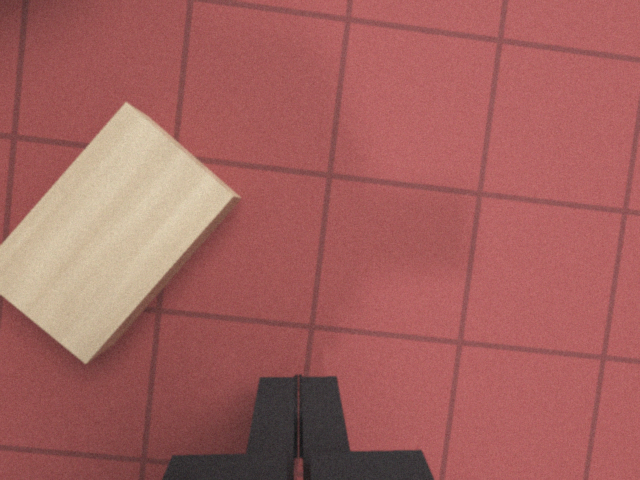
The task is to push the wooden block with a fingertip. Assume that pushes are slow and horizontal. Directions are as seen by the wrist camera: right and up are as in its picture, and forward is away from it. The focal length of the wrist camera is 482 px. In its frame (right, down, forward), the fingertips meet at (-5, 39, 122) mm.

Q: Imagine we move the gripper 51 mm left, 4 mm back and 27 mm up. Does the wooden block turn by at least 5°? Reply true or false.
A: true

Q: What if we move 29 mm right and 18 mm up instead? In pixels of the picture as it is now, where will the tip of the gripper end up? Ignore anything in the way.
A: (411, 323)
